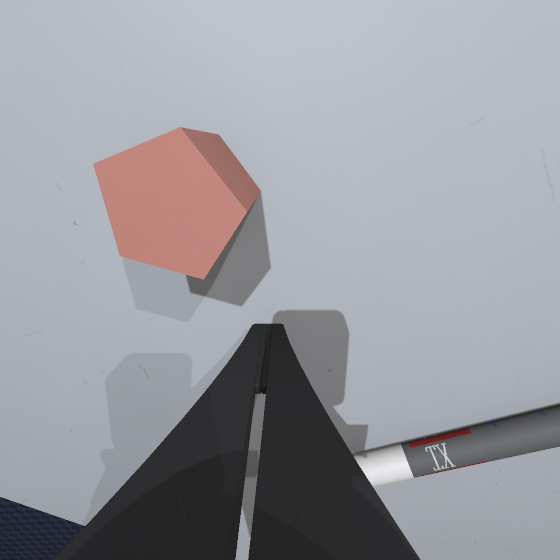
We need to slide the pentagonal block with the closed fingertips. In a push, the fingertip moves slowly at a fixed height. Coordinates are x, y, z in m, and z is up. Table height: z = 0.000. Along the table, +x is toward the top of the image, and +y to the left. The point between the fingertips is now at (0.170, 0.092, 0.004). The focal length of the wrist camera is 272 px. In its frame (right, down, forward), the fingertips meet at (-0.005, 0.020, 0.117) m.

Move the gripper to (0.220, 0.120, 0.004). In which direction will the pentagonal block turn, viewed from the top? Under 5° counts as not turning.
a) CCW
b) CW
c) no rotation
b

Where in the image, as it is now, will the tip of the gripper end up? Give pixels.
(186, 208)

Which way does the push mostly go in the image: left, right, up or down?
up
